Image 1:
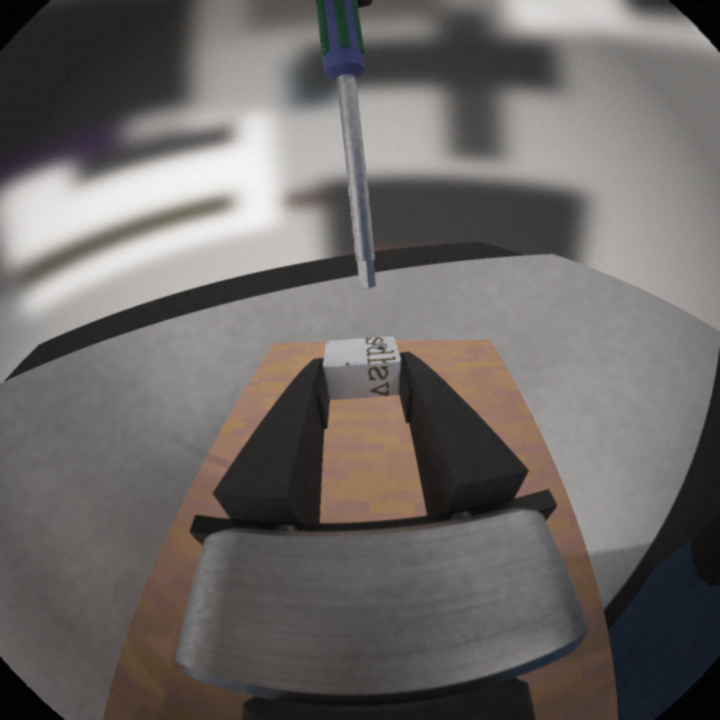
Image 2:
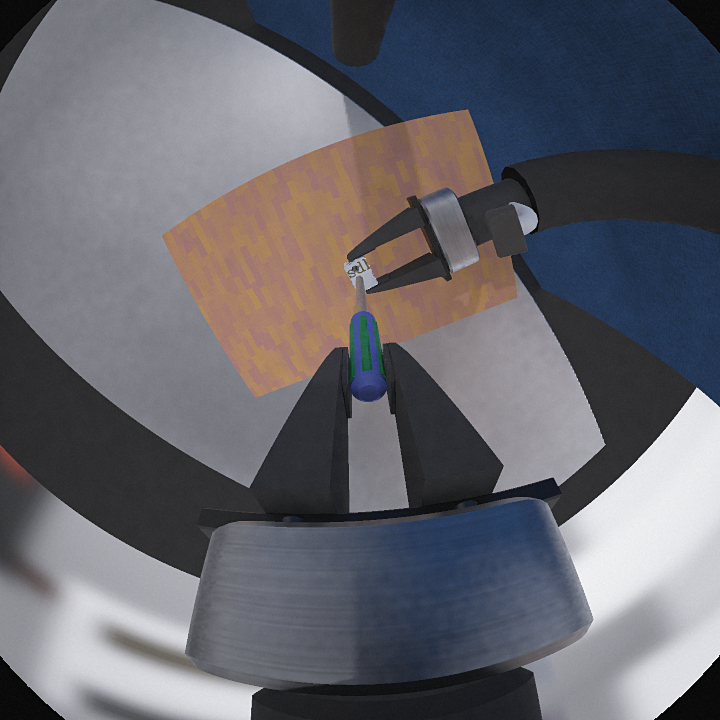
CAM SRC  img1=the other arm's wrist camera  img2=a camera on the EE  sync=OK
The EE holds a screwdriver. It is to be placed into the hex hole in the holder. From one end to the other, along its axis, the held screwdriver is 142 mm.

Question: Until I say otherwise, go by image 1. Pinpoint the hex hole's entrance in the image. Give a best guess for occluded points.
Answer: [380, 346]
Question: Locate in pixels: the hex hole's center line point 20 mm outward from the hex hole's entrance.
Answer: [378, 298]
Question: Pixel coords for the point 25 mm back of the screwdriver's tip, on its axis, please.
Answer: [361, 217]
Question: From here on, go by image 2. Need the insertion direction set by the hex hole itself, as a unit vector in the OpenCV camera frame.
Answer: [-0.05, -0.48, 0.87]
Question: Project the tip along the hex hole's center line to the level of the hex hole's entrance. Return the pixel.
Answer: [357, 272]
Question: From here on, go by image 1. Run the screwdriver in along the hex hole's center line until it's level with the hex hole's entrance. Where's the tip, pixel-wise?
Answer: [371, 347]
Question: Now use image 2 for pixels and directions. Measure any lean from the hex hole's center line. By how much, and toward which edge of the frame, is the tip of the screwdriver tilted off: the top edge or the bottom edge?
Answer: 2.8° toward the top edge
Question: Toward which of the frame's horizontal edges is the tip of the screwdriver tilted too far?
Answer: Toward the top edge
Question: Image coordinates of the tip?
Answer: [359, 279]
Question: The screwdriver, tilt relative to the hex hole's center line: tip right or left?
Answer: Right
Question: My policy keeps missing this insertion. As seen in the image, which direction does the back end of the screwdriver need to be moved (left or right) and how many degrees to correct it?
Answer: Right, 1.6 degrees
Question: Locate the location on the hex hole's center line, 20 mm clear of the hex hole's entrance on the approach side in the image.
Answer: [356, 274]
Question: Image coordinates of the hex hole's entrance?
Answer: [355, 268]
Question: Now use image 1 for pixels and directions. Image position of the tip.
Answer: [367, 286]
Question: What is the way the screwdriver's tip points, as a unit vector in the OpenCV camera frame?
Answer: [0.10, 0.89, 0.45]
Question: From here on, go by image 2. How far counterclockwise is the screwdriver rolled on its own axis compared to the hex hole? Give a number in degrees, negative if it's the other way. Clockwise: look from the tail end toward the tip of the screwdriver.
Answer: -0.6
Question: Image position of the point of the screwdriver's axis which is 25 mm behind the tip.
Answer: [360, 289]
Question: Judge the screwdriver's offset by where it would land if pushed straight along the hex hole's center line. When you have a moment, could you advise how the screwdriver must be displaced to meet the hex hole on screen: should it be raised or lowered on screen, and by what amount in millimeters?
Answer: Raised, 3.0 mm
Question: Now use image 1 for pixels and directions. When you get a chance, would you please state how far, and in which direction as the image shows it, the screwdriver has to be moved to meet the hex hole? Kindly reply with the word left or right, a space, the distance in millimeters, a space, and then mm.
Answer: right 3.6 mm
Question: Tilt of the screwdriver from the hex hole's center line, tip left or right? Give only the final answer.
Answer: Right
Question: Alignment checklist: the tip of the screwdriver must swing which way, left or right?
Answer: left
